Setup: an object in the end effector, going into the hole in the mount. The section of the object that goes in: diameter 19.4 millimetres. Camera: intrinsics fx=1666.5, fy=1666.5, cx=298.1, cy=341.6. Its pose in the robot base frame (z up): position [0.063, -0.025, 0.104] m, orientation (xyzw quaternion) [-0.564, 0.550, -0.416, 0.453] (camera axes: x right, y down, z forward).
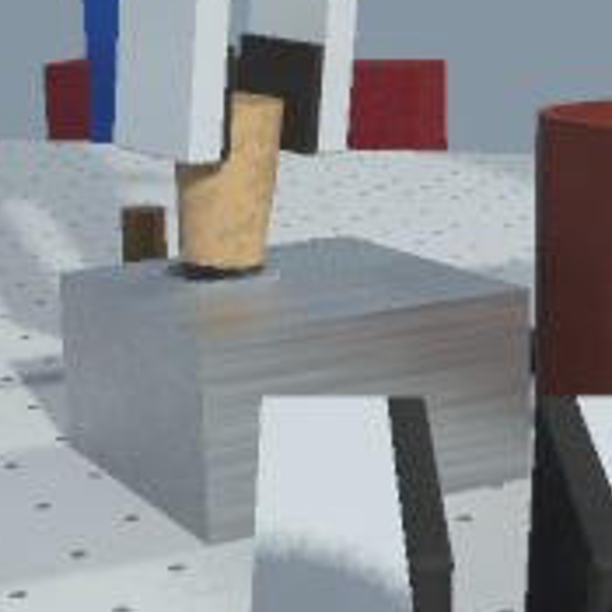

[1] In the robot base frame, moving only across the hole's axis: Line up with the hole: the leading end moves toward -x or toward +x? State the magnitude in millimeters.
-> Can't tell exactly from this view: somewhere between 2 mm -x and 11 mm +x. I'd look again from closer, or from another side.
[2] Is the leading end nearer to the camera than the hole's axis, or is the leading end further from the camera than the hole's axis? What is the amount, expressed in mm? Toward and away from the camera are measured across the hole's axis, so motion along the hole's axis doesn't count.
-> Can't tell exactly from this view: probably between 5 mm nearer and 9 mm further. A closer look or another angle would help.
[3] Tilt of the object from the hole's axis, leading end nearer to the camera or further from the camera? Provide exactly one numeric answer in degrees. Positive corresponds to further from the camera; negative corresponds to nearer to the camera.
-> 1
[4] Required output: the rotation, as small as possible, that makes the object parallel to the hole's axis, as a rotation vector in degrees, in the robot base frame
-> [-6, 0, 0]
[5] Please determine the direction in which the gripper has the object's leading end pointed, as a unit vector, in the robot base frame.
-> [0.01, 0.10, -1.00]
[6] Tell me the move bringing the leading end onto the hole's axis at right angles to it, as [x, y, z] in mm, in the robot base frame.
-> [1.3, 1.6, 0.0]
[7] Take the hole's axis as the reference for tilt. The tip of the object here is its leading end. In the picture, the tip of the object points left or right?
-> left
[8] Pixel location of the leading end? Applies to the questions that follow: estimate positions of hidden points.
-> [220, 258]
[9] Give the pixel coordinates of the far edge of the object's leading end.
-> [220, 249]
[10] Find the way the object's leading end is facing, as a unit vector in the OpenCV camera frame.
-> [-0.07, 0.96, 0.25]
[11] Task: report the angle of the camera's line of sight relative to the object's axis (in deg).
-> 78°
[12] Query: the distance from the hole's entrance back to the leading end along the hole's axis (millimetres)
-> 2 mm
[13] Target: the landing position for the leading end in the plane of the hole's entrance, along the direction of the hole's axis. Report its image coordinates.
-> [221, 270]
